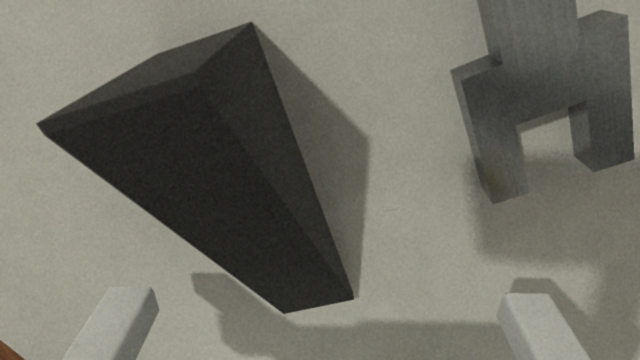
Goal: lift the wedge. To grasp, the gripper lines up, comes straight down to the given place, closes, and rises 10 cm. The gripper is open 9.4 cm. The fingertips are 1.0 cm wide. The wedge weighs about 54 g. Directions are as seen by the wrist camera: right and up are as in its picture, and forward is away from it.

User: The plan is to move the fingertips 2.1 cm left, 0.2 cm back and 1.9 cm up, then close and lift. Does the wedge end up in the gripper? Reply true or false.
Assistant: true
